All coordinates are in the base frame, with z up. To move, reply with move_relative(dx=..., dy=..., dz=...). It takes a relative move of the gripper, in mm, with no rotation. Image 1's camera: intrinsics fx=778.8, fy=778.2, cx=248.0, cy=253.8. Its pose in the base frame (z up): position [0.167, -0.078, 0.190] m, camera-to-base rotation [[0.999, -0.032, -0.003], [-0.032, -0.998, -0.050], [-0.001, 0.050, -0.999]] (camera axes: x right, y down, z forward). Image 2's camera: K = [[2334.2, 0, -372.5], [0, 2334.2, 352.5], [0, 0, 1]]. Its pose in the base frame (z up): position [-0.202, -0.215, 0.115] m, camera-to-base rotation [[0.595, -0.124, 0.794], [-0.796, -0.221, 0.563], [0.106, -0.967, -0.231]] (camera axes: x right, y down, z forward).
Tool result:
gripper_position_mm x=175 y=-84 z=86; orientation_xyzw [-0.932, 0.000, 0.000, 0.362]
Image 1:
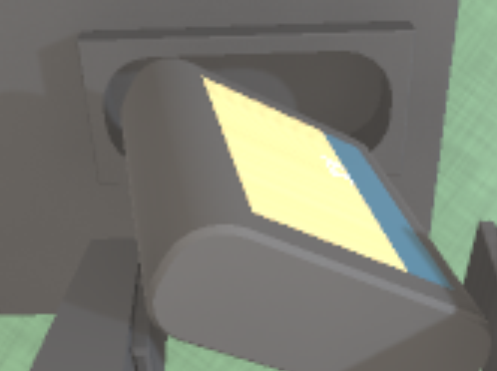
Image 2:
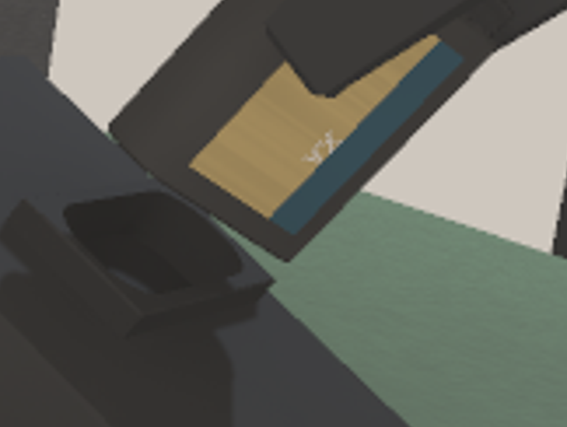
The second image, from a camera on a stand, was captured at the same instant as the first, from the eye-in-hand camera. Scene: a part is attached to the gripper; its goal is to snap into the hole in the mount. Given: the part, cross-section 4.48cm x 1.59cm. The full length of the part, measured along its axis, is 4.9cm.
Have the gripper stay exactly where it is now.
move_relative(dx=0, dy=0, dz=0)

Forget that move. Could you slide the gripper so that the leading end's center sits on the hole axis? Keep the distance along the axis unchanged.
move_relative(dx=-1, dy=0, dz=0)
